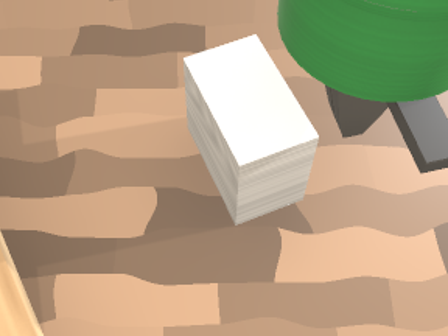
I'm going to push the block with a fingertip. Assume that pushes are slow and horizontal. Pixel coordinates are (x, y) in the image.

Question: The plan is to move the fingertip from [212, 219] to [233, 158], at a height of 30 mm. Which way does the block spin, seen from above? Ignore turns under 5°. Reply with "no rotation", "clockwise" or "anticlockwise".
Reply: anticlockwise
